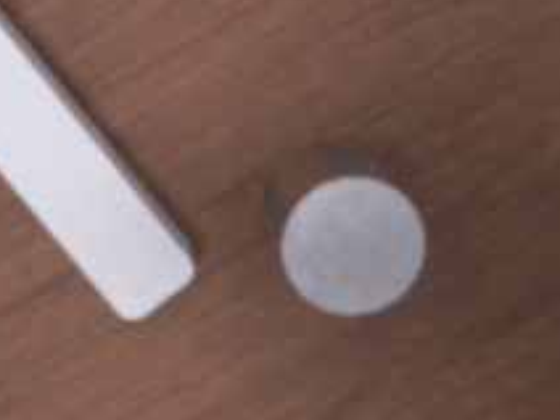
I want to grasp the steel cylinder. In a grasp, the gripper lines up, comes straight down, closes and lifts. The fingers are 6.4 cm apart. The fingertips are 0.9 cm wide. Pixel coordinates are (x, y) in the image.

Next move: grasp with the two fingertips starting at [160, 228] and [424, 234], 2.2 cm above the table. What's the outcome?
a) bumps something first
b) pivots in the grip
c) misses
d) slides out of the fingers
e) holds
e
